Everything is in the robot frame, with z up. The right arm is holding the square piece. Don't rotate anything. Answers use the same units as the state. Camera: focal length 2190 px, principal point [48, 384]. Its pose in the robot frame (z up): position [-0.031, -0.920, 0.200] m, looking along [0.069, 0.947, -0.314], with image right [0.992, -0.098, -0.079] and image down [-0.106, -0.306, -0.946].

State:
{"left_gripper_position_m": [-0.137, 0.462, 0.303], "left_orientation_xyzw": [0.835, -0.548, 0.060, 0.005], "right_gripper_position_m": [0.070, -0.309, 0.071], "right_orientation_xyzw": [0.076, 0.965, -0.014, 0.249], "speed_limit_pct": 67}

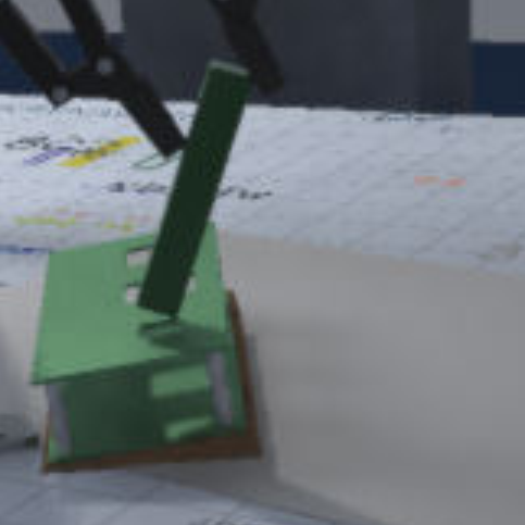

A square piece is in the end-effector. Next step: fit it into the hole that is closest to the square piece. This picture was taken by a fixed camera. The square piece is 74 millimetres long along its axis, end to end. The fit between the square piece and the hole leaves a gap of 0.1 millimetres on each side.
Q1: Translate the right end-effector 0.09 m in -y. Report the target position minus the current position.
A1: [0.000, -0.090, 0.000]
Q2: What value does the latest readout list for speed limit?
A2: 67%
